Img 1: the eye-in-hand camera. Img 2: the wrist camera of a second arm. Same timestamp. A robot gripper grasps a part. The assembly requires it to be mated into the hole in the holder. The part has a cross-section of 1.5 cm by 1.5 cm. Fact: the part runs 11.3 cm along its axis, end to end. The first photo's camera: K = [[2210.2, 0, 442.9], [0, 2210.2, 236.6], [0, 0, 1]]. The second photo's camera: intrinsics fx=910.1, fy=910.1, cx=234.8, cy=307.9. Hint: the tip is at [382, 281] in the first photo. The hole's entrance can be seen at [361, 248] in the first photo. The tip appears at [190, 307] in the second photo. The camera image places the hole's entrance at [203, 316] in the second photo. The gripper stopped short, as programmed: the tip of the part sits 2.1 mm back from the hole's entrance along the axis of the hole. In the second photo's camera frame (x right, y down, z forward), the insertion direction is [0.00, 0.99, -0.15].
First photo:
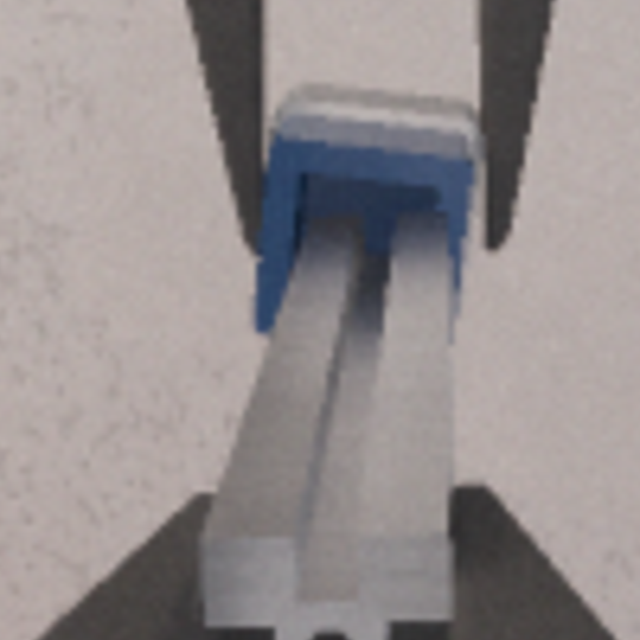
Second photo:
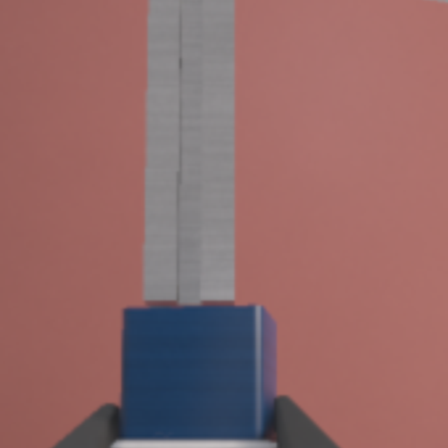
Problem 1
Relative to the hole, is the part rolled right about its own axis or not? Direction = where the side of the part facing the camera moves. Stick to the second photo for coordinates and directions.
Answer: yes
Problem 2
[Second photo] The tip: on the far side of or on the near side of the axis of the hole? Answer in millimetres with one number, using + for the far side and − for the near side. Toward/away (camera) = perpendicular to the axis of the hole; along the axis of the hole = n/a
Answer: 3
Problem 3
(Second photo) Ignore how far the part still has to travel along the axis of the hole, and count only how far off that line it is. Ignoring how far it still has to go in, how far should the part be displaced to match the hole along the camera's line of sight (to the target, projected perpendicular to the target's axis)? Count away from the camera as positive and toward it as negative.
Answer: -3 mm
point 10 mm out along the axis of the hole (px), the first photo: [358, 265]
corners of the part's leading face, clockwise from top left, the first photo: [312, 216], [448, 212], [452, 344], [318, 349]
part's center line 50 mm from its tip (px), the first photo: [366, 394]
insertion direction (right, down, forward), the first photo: [0.00, -0.18, 0.98]
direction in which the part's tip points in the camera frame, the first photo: [0.00, -0.18, 0.98]
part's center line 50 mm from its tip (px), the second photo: [193, 34]
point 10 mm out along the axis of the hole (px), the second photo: [203, 258]
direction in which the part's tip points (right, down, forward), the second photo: [0.00, 0.99, -0.15]
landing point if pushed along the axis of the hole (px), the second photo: [190, 319]
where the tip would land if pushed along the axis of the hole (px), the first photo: [383, 277]
